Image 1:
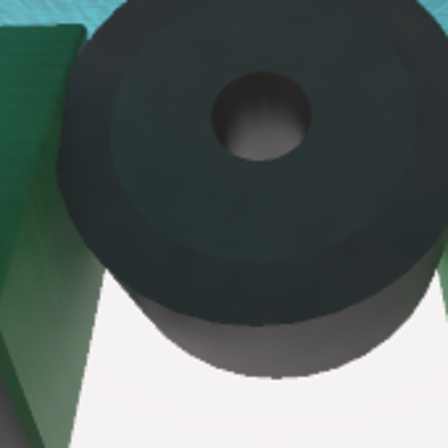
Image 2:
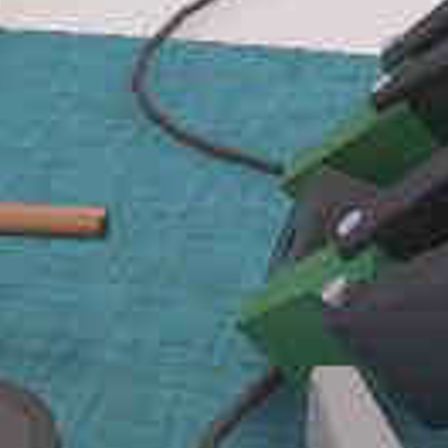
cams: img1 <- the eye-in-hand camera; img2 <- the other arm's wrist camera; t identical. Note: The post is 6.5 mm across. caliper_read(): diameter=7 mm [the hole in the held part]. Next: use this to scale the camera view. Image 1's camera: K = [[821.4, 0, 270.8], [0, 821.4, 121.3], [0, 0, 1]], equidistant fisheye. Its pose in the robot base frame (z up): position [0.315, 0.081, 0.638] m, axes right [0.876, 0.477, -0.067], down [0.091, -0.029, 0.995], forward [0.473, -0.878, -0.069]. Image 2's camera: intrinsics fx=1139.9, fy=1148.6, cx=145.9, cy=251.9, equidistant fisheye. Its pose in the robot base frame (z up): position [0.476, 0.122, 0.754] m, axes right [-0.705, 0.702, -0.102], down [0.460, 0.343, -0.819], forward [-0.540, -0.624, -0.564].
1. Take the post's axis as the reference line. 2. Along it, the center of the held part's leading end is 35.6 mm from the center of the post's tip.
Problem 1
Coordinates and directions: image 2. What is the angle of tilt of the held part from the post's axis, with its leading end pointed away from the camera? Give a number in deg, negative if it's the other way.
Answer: -16
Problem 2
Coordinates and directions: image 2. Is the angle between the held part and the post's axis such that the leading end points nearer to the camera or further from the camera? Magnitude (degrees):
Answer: 16° nearer
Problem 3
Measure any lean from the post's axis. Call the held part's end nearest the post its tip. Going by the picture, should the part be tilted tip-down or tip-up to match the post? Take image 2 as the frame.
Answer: tip-down
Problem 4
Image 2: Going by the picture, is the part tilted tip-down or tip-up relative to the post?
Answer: tip-up
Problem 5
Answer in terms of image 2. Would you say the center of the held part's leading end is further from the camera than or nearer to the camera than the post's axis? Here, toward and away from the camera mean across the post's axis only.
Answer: Nearer
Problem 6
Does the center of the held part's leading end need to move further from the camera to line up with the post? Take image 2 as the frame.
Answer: Yes
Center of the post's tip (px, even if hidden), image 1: [228, 176]
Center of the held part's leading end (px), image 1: [279, 217]
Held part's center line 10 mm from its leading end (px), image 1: [271, 172]
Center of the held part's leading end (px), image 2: [288, 245]
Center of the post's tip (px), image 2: [106, 224]
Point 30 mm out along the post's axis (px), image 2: [264, 231]
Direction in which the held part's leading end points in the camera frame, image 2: [-0.94, -0.35, -0.04]
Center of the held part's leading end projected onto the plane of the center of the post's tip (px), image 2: [92, 235]
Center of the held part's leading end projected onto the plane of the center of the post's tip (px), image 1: [292, 206]
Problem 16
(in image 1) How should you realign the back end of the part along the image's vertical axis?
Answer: Tilt it down
